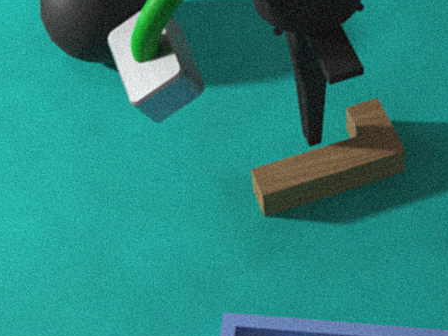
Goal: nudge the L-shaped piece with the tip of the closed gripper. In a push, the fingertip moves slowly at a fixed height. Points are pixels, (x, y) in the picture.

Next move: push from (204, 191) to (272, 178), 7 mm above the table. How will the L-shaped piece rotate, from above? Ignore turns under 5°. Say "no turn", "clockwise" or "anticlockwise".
no turn
